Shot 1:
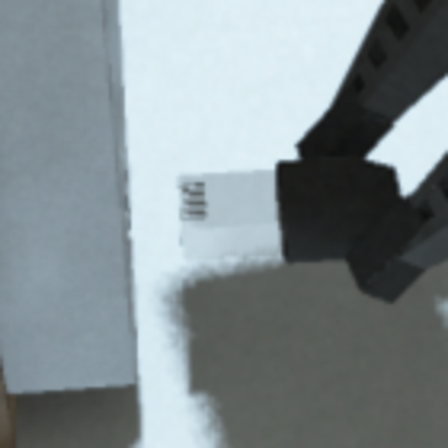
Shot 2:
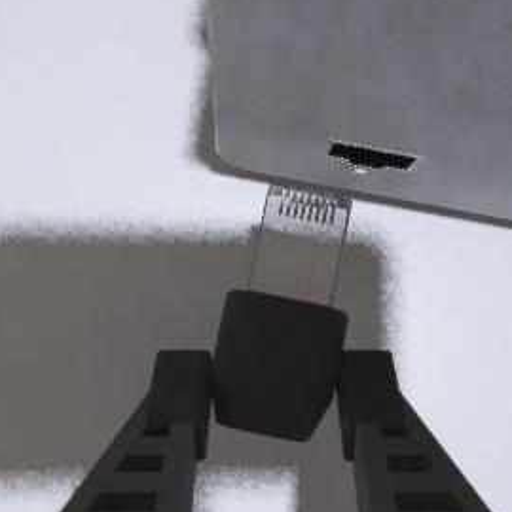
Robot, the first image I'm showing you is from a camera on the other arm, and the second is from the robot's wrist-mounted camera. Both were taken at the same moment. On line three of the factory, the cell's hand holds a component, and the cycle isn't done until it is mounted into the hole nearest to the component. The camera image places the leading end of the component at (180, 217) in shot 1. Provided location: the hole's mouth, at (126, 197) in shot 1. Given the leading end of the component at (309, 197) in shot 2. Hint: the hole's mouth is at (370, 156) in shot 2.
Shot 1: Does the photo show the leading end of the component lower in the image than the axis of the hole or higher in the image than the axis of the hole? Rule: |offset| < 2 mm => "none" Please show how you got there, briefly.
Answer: Tip at (180, 217), hole at (126, 197)
Gap along the axis ≈ 8.0 mm
Pushed straight in, it lands at (127, 221)
Its miss has a component of 24.2 px down in the image
Scale that way ≈ 6.55 px/mm
Offset = 24.2 / 6.55 = 3.7 mm
Final answer: Lower

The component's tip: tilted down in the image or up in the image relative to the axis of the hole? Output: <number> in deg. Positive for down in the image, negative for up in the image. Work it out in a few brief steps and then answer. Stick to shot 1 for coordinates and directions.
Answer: Tip at (180, 217)
30 mm back along its center line: (378, 205)
If it were straight, that would be at (377, 202)
The difference has a component of 2.6 px down in the image
At about 6.66 px/mm, that's 2.6 / 6.66 = 0.4 mm
Its back end leans asin(0.4 / 30) = 1° that way, so its tip points up in the image
Final answer: -1

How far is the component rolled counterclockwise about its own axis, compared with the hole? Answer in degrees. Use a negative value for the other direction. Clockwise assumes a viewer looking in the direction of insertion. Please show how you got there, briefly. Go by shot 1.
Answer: Across its tip, its midline runs from (178, 190) to (181, 245)
Matched to the hole, that would run from (178, 192) to (181, 243)
So it's rolled about 3° counterclockwise
Final answer: 3

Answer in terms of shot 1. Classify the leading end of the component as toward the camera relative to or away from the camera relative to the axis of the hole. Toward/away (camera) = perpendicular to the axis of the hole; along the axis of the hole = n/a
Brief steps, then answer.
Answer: Shot 1: tip at (180, 217), hole at (126, 197)
Shot 2: tip at (309, 197), hole at (370, 156)
Let g be the gap along the axis, d the offset away from shot 1's camera, and s the offset downward in shot 1
s ≈ 3.7 mm
In shot 1 it looks 7.8 mm out along the axis: 1.0 g + 0.02 d = 7.8
In shot 2 it looks -7.5 mm across the axis (right is positive): 0.63 d - 0.77 s = -7.5
Solving: g = 7.9 mm, d = -7.4 mm
Final answer: Toward

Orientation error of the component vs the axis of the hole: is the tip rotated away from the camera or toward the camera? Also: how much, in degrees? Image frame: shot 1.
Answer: 2 degrees away

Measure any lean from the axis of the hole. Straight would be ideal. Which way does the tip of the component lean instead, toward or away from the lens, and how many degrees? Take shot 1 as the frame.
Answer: Away from the lens, 2°
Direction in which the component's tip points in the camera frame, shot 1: [-1.00, 0.06, 0.01]
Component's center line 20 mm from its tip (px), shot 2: (281, 337)
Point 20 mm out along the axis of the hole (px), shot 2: (348, 292)
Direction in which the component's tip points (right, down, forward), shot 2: [0.20, -0.97, 0.10]
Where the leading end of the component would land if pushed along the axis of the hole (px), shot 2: (318, 142)
